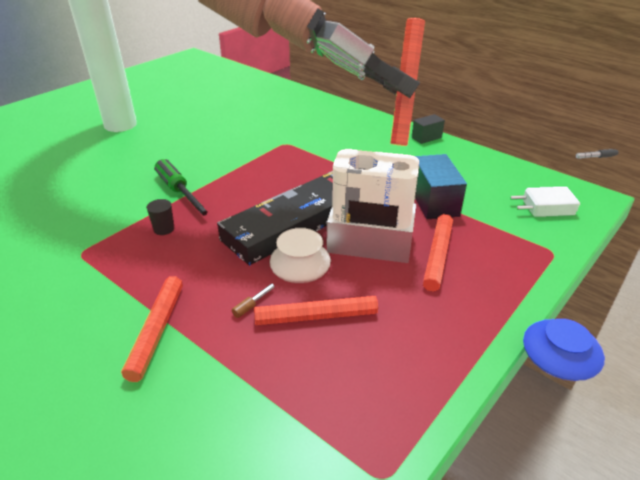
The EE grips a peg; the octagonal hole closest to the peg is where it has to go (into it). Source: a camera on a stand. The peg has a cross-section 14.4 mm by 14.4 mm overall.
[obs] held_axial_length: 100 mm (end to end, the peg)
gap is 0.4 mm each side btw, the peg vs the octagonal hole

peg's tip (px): (398, 145)
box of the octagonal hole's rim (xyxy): [391, 161, 409, 170]
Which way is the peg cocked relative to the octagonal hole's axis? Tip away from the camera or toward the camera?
toward
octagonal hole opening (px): (400, 166)
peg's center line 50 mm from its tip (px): (407, 83)
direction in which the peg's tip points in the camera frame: [-0.12, 0.98, 0.14]
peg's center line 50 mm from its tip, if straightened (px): (404, 87)
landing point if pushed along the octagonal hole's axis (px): (396, 166)
